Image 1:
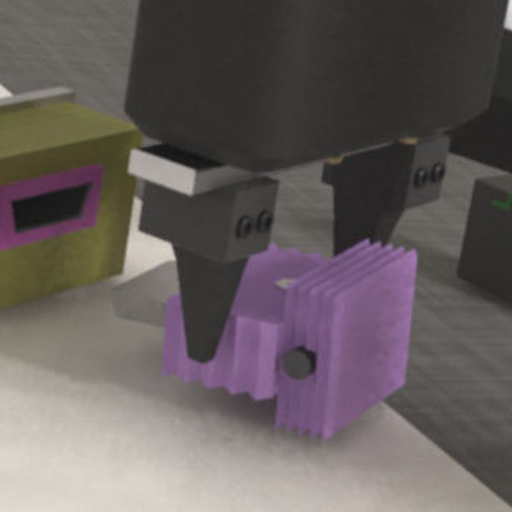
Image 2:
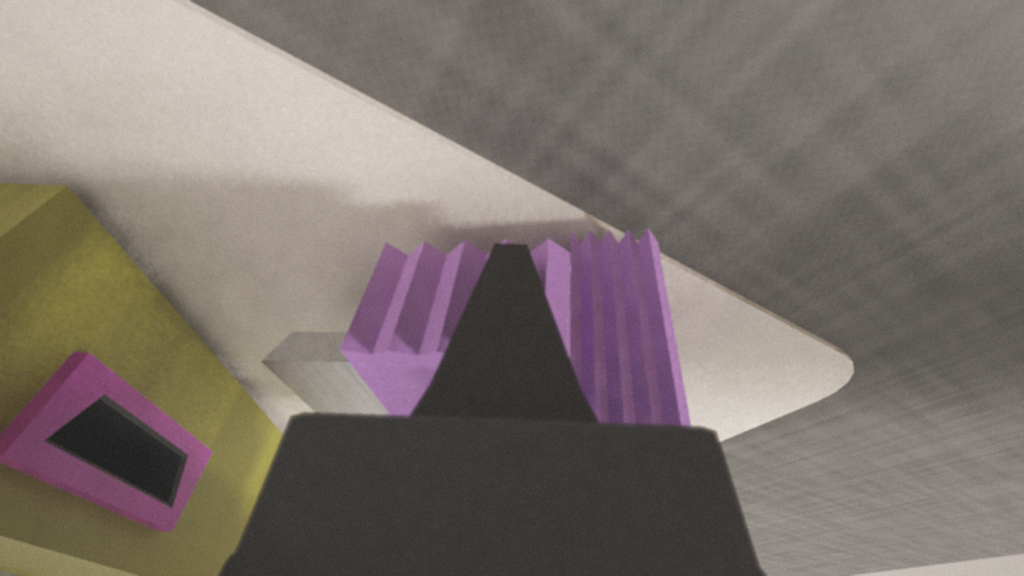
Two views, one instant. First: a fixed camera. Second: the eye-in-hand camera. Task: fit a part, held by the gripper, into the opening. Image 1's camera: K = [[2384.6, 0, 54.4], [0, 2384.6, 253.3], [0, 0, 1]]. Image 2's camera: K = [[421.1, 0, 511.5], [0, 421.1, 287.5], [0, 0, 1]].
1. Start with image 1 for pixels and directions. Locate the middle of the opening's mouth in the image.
[51, 208]

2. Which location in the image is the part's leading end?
[138, 288]

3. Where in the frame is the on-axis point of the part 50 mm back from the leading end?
[316, 330]

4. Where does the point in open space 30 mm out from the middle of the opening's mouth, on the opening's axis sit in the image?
[141, 242]

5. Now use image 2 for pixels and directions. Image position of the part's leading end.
[311, 384]

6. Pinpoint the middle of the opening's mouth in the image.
[135, 453]

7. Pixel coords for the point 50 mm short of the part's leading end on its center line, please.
[561, 393]

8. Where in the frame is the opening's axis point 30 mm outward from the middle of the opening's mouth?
[298, 458]

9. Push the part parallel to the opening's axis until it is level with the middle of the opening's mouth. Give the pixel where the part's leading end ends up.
[167, 379]

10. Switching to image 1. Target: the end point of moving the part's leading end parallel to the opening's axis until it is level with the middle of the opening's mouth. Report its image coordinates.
[52, 254]

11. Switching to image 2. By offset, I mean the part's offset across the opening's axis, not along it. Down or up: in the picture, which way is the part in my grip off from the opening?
up

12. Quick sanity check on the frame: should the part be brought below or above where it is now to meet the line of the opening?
Below

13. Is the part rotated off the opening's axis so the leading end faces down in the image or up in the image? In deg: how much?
up, 1 deg

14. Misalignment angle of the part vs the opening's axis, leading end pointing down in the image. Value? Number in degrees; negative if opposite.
-1

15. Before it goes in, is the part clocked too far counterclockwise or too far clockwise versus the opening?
counterclockwise

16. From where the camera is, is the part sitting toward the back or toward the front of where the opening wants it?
back

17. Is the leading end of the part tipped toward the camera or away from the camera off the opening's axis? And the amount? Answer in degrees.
away, 9 deg
